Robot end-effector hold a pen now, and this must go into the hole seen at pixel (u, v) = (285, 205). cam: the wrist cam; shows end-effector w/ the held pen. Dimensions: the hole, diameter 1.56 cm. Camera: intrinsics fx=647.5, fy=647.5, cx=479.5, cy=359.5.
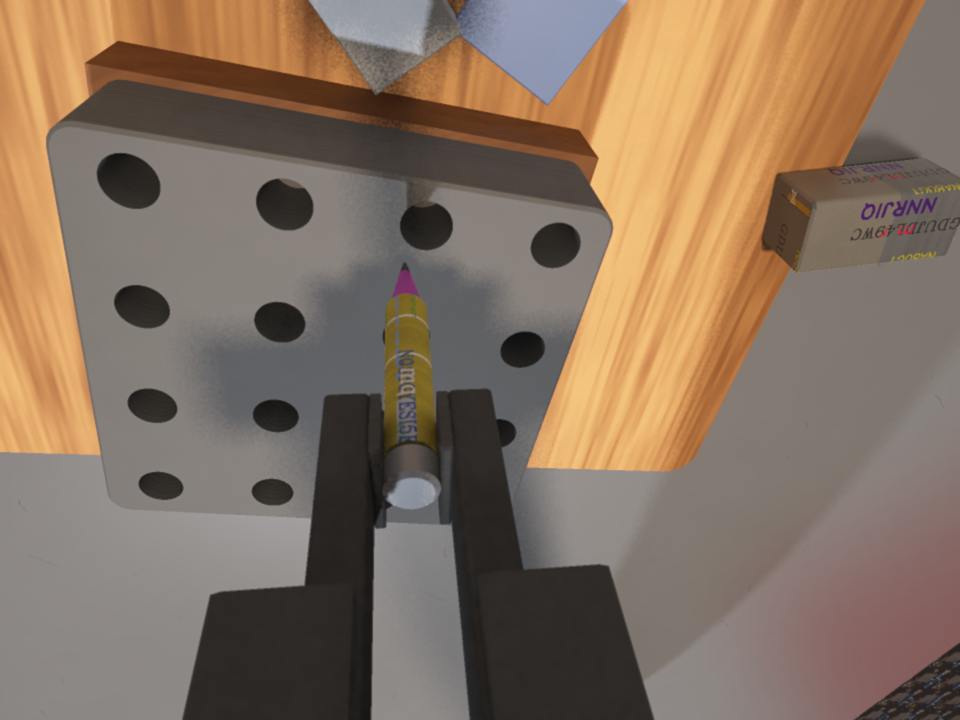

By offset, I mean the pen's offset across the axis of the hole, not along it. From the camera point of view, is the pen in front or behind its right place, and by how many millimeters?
Behind, 8.2 mm
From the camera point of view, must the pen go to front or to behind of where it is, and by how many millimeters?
To front, 8.2 mm
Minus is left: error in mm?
34.7 mm
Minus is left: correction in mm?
-34.7 mm
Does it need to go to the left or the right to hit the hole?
left
